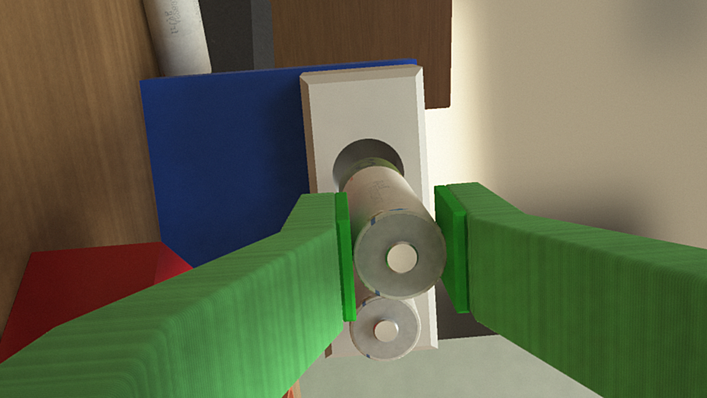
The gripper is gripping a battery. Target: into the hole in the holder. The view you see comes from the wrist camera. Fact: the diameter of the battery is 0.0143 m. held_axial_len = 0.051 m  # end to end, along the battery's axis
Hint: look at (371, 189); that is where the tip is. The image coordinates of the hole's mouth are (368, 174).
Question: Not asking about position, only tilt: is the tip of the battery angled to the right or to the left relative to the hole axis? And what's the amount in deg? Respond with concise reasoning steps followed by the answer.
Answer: Tip at (371, 189)
50 mm back along its center line: (401, 255)
If it were straight, that would be at (389, 256)
The difference has a component of 11.1 px to the right
At about 6.68 px/mm, that's 11.1 / 6.68 = 1.7 mm
Its back end leans asin(1.7 / 50) = 2° that way, so its tip points to the left
Answer: 2° left
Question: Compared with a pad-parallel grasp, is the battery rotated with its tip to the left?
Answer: yes
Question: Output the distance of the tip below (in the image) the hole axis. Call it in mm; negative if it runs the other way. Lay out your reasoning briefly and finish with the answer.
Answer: Tip at (371, 189), hole at (368, 174)
Gap along the axis ≈ 11.4 mm
Pushed straight in, it lands at (368, 179)
Its miss has a component of 5.2 px toward the bottom of the picture
Scale that way ≈ 4.23 px/mm
Offset = 5.2 / 4.23 = 1.2 mm
Answer: 1.2
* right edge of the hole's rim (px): (404, 174)
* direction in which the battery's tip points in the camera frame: [-0.07, -0.21, 0.98]
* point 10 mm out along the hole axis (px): (370, 182)
